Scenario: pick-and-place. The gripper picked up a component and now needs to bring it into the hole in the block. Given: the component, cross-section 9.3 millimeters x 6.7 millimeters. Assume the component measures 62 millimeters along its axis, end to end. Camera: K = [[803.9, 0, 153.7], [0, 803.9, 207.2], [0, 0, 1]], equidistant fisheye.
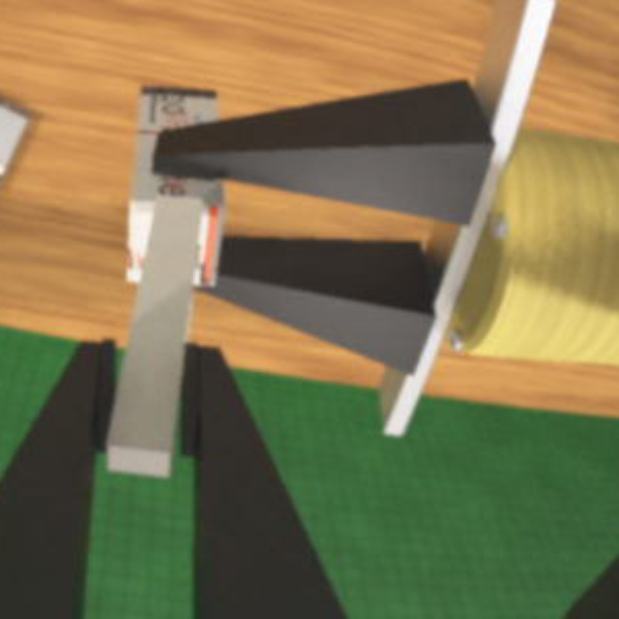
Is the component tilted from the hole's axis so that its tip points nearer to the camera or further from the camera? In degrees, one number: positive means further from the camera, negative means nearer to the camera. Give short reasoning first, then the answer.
Tip at (179, 209)
50 mm back along its center line: (148, 400)
If it were straight, that would be at (177, 402)
The difference has a component of 0.7 px nearer to the camera
At about 4.08 px/mm, that's 0.7 / 4.08 = 0.2 mm
Its tail end leans asin(0.2 / 50) = 0° that way
Answer: 0
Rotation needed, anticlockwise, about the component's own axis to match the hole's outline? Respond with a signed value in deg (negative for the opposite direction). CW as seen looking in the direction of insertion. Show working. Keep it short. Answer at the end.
Across its tip, its midline runs from (156, 207) to (202, 211)
Matched to the hole, that would run from (156, 206) to (202, 212)
So it's rolled about 1° anticlockwise
Answer: -1
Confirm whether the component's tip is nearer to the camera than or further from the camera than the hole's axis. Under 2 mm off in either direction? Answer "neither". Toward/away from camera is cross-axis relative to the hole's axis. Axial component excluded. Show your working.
Tip at (179, 209), hole at (179, 256)
Gap along the axis ≈ 6.8 mm
Pushed straight in, it lands at (179, 189)
Its miss has a component of 66.8 px nearer to the camera
Scale that way ≈ 3.68 px/mm
Offset = 66.8 / 3.68 = 18.2 mm
Answer: Nearer
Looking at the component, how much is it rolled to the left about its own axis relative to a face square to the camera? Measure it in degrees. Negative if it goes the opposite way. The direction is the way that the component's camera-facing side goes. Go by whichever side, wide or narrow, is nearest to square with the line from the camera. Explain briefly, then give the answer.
Across its tip, its midline runs from (156, 207) to (202, 211)
Square to the camera, that would run from (156, 205) to (201, 213)
So it's rolled about 4° to the left
Answer: 4
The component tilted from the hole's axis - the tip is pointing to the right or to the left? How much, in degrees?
5° right
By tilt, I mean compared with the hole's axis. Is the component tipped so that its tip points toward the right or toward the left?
Its tip points toward the right.
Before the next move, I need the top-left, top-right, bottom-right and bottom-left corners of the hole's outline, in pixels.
(158, 243), (201, 245), (199, 269), (156, 267)
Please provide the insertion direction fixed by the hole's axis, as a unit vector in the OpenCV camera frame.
[0.03, -0.60, 0.80]
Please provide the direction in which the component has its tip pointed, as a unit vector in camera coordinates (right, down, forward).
[0.12, -0.59, 0.80]
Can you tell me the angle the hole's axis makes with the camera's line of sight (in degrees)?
40
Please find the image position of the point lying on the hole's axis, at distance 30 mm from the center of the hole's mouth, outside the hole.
(178, 356)
